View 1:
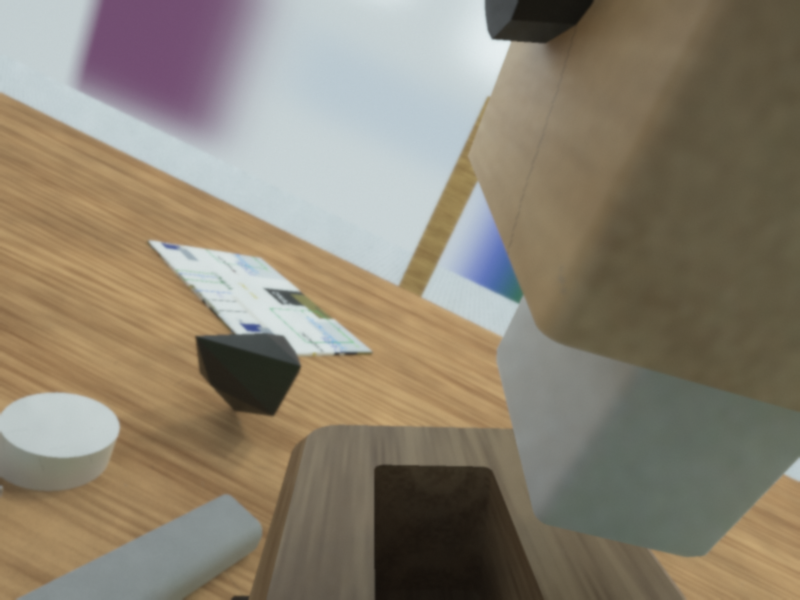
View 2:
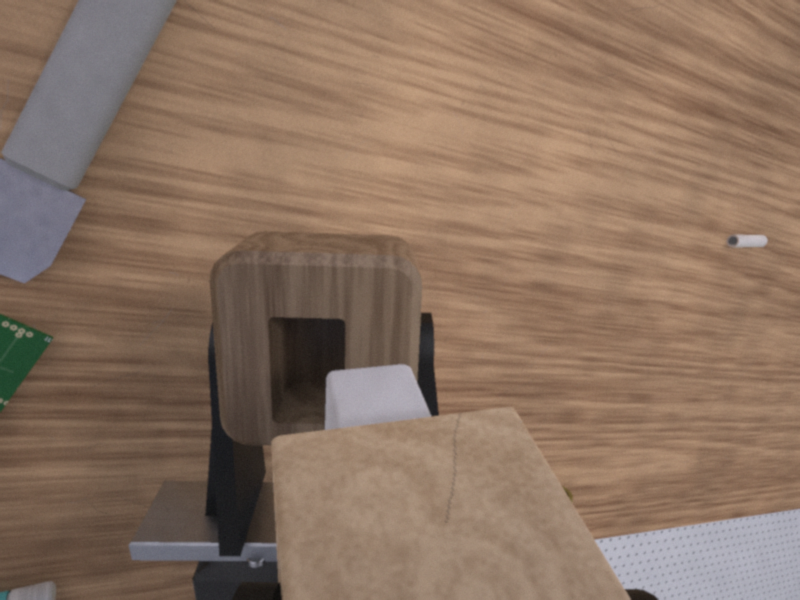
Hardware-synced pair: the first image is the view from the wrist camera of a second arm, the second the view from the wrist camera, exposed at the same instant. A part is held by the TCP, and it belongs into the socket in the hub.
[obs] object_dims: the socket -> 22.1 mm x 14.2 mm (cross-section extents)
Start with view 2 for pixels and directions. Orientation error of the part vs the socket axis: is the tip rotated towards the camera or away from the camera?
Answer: towards

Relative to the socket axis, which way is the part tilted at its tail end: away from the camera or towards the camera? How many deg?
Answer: 13° away

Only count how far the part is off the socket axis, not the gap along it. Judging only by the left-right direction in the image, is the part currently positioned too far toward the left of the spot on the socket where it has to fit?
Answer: No

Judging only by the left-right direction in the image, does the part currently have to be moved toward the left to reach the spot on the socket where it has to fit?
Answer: Yes

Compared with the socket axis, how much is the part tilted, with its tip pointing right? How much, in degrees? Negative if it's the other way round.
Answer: -16

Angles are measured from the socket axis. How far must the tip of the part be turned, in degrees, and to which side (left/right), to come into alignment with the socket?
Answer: 16 degrees, right

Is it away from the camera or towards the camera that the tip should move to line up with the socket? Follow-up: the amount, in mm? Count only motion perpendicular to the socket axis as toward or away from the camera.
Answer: 0.3 mm towards

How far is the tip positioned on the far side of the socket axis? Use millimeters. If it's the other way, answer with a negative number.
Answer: 0.3
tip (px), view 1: (578, 440)
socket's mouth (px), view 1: (445, 526)
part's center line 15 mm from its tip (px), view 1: (667, 305)
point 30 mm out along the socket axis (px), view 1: (470, 223)
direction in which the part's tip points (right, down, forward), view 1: [-0.30, 0.83, 0.47]
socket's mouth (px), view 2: (307, 372)
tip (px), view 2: (364, 413)
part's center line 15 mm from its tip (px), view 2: (384, 485)
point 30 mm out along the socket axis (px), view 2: (276, 469)
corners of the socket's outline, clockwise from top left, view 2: (267, 316), (345, 318), (344, 424), (272, 423)
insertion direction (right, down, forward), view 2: [-0.03, -0.31, 0.95]
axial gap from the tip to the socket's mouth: 10.9 mm
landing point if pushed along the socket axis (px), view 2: (366, 384)
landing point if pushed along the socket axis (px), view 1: (562, 542)

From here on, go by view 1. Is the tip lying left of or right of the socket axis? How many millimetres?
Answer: 11.3 mm right

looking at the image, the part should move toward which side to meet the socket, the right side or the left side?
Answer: the left side
